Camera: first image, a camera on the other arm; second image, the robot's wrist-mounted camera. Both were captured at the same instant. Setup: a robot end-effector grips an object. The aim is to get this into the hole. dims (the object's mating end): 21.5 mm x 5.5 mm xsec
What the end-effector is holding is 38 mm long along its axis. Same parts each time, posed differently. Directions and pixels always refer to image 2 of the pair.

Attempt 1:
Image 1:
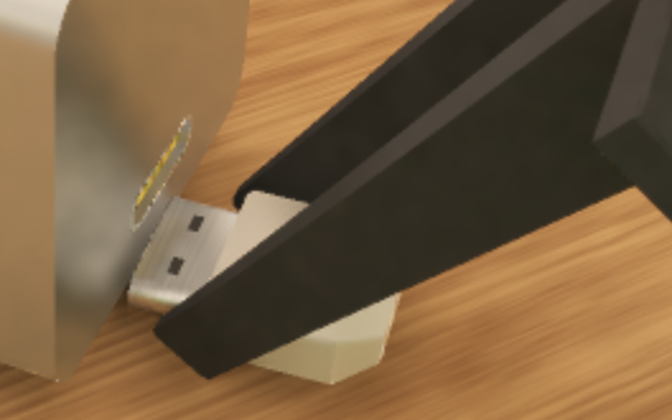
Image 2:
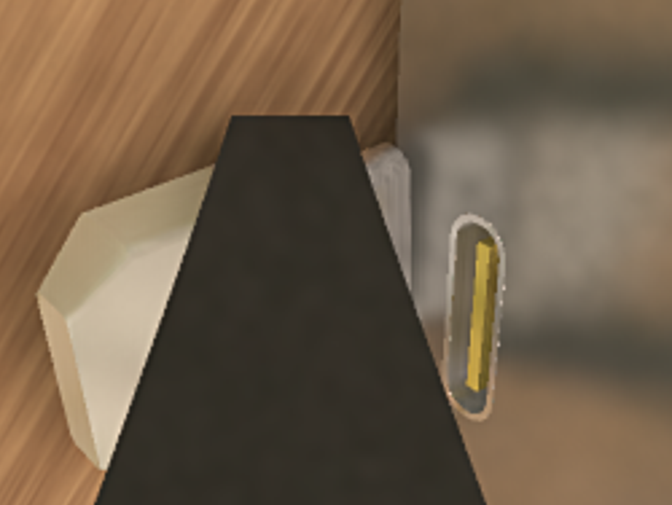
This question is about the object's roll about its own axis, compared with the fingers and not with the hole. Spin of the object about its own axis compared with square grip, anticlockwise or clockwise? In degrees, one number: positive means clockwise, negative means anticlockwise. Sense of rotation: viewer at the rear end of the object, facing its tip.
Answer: 0
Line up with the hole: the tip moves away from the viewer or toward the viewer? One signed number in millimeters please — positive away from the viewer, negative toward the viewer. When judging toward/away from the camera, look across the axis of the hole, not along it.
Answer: -5.8
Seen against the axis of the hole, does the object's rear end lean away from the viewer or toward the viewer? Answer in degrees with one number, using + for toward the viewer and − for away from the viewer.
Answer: -1

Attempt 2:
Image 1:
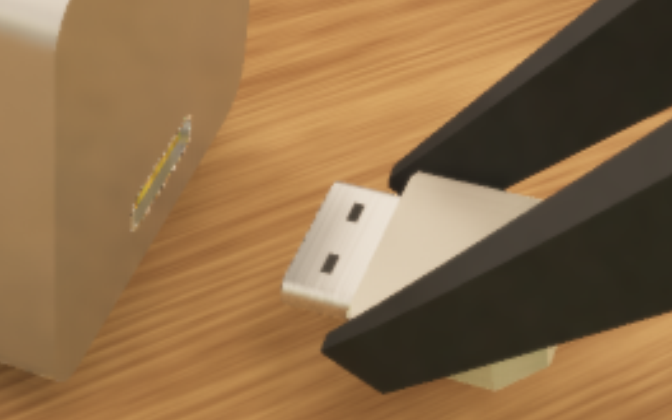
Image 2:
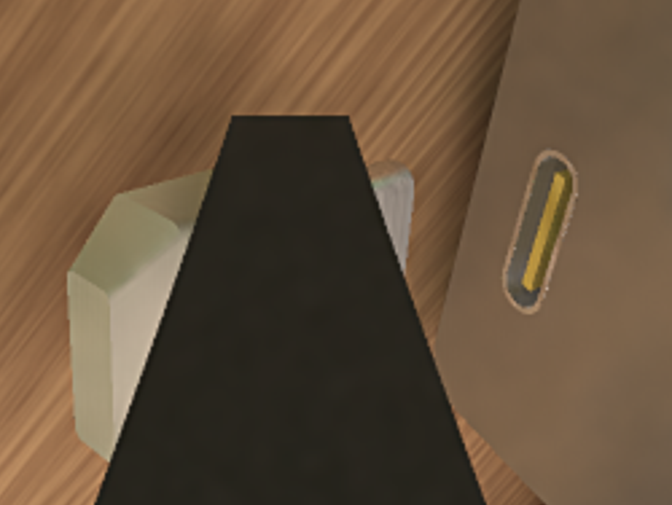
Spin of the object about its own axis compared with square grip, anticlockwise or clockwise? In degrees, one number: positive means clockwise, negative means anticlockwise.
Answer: 0
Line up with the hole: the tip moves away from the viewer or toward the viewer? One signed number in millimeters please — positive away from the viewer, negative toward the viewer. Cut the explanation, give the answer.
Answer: 6.0
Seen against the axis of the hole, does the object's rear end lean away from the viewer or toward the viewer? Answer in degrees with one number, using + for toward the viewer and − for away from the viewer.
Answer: 12

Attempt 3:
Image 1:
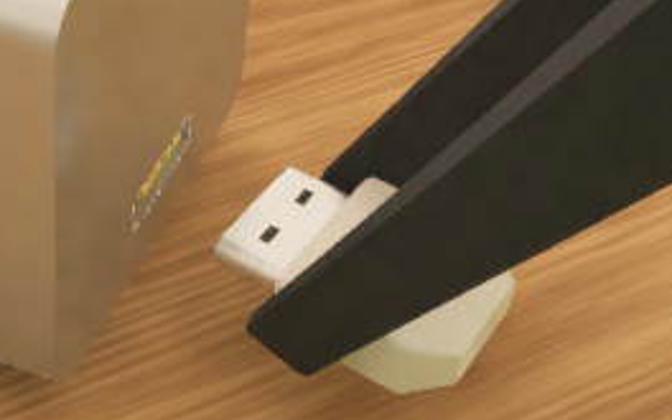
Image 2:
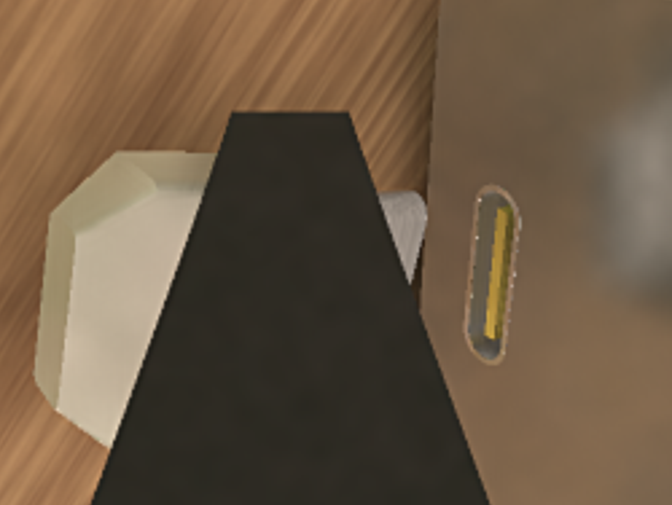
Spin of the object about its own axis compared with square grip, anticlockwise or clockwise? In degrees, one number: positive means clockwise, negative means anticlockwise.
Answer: 0
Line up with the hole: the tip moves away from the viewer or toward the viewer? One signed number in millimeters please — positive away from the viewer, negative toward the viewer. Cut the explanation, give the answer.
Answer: 4.8
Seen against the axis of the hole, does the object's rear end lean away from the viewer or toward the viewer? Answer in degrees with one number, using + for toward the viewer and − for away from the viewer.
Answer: 7
